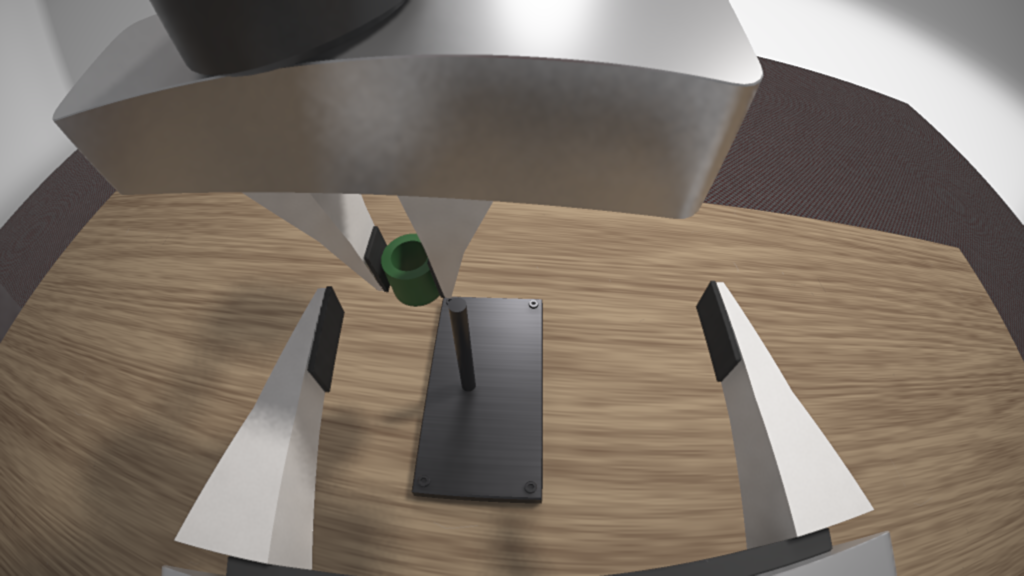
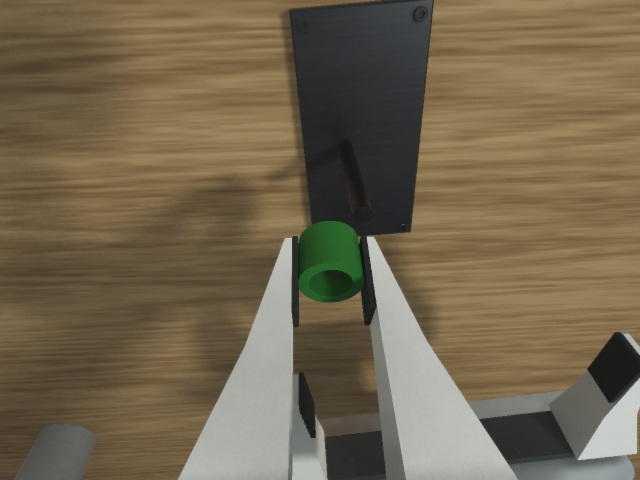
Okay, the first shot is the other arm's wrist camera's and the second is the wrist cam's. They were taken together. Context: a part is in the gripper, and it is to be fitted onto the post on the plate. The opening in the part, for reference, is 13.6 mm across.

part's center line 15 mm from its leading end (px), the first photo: (411, 260)
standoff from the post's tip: 12.7 mm
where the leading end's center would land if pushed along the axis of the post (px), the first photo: (423, 305)
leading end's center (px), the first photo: (419, 284)
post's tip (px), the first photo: (457, 304)
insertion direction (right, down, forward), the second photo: [-0.04, -0.60, 0.80]
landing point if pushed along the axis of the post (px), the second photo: (326, 221)
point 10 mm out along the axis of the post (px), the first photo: (455, 287)

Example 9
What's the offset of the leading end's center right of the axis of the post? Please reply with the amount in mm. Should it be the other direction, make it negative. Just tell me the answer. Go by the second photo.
-13.6

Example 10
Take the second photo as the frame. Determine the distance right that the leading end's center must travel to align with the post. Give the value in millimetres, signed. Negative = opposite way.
13.6

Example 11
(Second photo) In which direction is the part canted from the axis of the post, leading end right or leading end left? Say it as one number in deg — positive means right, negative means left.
2

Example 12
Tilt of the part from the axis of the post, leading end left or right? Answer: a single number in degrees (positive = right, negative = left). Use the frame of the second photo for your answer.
2
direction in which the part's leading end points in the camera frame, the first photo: [0.02, 0.55, 0.83]
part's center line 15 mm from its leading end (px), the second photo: (330, 276)

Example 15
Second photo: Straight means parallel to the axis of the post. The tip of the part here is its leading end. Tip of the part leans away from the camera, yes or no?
No

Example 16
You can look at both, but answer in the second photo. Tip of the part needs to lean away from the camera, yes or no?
Yes
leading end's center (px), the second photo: (328, 241)
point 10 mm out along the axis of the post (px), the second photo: (366, 231)
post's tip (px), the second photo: (362, 215)
